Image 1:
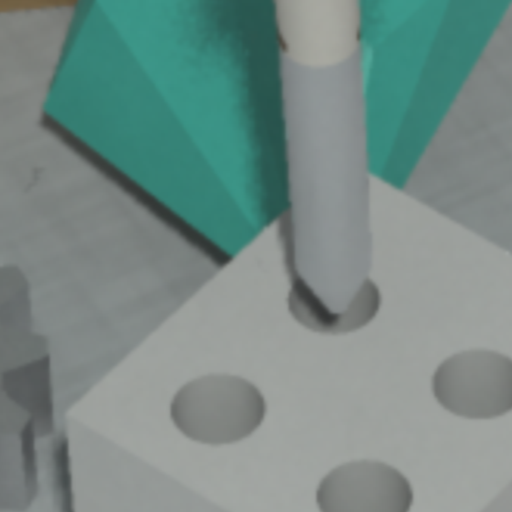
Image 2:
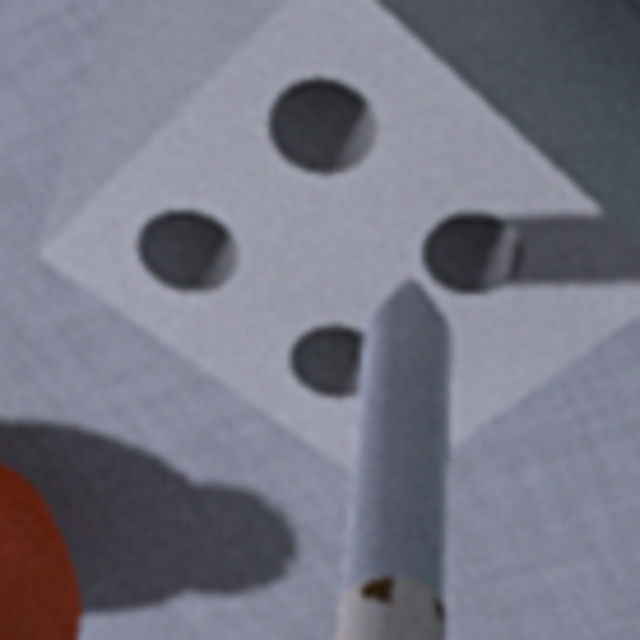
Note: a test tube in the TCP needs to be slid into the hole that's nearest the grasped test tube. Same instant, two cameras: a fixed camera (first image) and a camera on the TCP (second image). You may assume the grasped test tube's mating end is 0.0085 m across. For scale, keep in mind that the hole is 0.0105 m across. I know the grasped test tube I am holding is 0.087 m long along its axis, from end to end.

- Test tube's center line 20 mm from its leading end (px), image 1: [329, 185]
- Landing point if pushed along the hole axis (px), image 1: [338, 340]
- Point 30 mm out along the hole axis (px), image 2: [474, 462]
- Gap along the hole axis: 6 mm
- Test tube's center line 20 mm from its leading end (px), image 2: [403, 421]
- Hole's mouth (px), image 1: [333, 299]
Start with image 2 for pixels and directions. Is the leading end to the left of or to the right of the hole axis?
Left
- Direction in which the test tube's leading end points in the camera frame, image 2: [0.02, -0.74, 0.67]
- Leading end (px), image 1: [337, 306]
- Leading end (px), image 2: [411, 287]
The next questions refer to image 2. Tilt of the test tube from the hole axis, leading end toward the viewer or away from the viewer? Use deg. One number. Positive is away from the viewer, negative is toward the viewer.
+2
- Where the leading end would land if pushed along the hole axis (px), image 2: [412, 252]
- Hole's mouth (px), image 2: [472, 254]
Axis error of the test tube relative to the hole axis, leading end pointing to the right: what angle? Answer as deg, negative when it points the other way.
+1
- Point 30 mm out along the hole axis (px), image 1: [329, 114]
